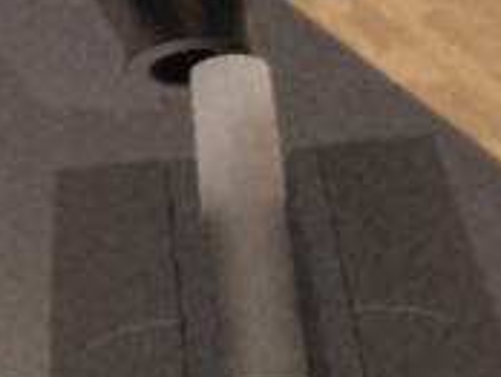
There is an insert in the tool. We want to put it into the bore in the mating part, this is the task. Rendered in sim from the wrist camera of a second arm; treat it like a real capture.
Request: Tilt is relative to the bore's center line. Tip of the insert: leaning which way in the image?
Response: Right
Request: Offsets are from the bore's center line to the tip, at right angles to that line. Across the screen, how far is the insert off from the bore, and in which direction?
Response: 3.8 mm to the right
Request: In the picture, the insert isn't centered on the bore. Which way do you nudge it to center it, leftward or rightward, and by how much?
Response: Leftward, 3.8 mm
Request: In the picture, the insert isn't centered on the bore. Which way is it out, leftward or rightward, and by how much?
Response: Rightward, 3.8 mm
